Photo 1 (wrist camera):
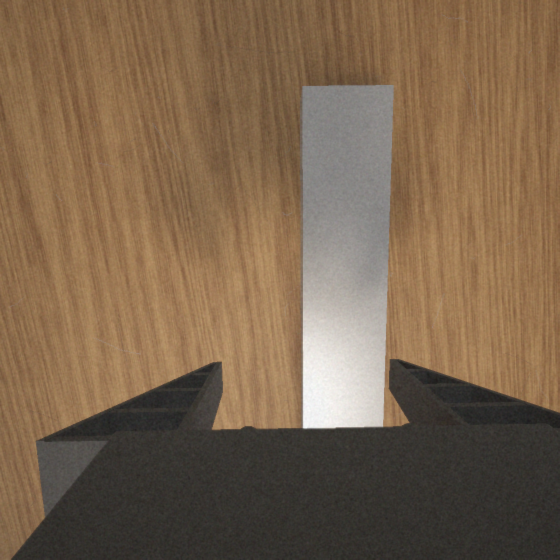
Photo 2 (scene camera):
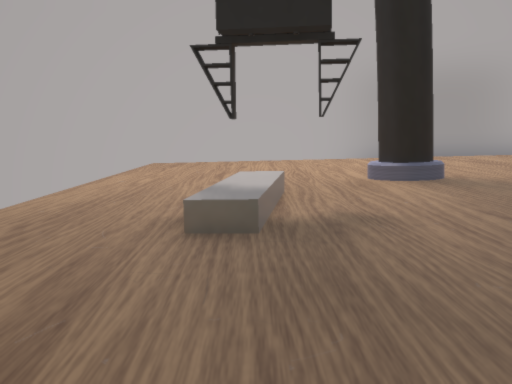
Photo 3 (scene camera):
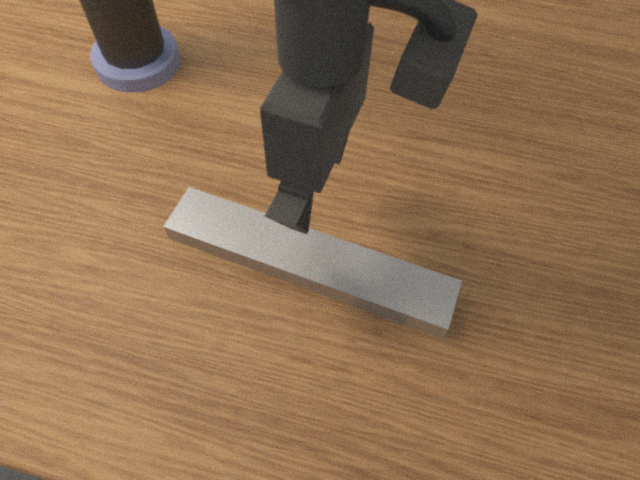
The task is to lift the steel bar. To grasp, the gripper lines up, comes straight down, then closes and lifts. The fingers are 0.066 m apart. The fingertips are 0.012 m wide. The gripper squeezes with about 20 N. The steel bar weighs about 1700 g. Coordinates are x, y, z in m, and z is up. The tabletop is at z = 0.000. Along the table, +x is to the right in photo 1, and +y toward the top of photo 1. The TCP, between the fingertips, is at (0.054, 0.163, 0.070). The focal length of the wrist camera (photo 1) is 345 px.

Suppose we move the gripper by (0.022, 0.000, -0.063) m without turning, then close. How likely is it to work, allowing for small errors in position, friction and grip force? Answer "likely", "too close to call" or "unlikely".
too close to call

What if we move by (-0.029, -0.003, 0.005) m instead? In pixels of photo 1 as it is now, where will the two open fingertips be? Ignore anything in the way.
(144, 389) and (317, 386)

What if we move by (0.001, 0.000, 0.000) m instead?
(226, 376) and (392, 373)

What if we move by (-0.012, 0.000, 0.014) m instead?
(181, 393) and (367, 390)

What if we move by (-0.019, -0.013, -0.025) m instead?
(192, 381) and (331, 379)
